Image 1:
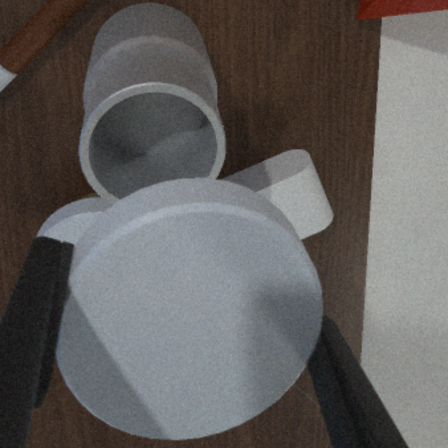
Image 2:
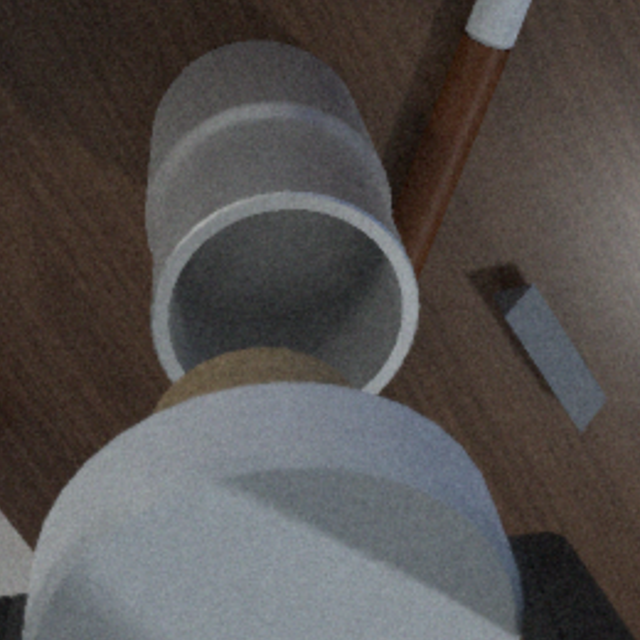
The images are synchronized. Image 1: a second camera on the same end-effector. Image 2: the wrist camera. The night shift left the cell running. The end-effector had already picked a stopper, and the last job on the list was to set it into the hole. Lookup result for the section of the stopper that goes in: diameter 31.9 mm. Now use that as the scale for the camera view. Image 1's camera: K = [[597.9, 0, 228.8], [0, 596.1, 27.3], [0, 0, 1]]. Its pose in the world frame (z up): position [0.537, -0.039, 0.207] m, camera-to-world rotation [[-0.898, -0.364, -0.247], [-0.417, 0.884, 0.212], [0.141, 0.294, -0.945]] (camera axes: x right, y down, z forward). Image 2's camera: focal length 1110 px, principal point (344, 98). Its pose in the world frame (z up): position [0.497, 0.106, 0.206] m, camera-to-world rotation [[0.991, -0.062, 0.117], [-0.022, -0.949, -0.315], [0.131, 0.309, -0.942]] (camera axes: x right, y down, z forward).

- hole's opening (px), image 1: (153, 151)
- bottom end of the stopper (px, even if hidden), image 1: (178, 235)
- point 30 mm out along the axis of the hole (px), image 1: (157, 221)
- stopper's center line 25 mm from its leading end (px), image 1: (191, 315)
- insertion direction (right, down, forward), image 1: [-0.14, -0.29, 0.95]
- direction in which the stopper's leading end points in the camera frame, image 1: [-0.17, -0.21, 0.96]
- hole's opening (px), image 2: (286, 317)
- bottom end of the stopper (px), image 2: (257, 439)
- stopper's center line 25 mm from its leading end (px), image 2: (277, 624)
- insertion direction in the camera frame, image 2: [-0.13, -0.31, 0.94]
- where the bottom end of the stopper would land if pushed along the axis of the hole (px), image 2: (245, 309)
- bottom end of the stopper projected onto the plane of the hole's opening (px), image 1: (171, 163)

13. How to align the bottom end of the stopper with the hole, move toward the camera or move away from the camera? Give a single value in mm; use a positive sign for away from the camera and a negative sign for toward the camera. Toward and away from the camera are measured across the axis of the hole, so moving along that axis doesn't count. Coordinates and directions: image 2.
2.1

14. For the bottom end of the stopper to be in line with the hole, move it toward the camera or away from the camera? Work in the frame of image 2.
away

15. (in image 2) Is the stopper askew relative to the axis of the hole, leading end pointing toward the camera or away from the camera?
toward

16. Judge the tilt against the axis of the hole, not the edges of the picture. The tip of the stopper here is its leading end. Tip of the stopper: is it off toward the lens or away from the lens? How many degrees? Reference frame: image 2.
Toward the lens, 5°

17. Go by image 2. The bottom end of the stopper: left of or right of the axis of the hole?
left
